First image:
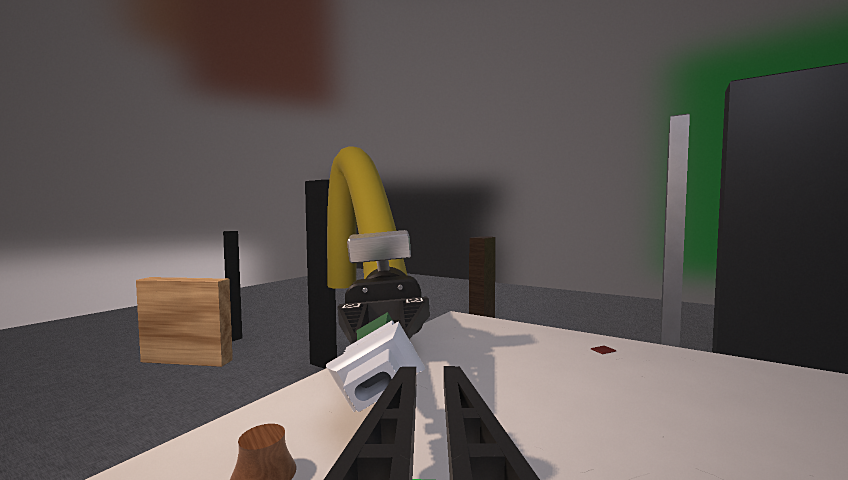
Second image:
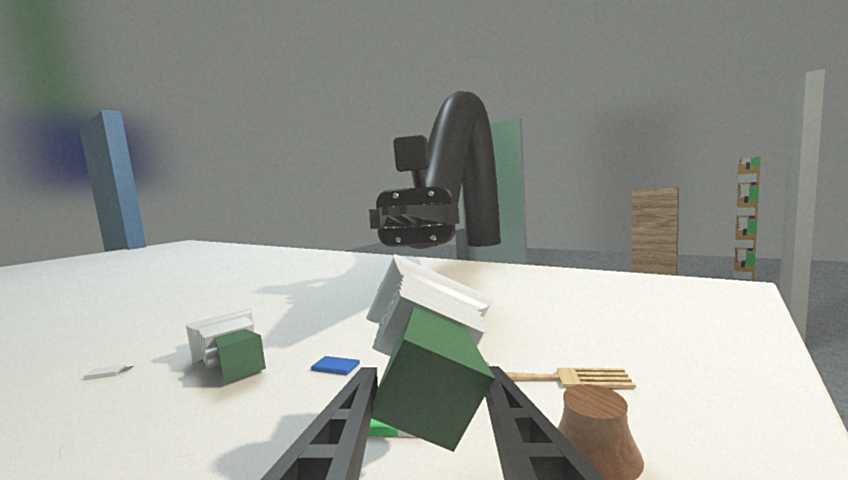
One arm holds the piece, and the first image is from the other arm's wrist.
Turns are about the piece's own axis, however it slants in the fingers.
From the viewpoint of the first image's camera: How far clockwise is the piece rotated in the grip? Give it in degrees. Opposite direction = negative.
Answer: -26
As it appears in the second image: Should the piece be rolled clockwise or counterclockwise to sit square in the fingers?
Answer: Counterclockwise
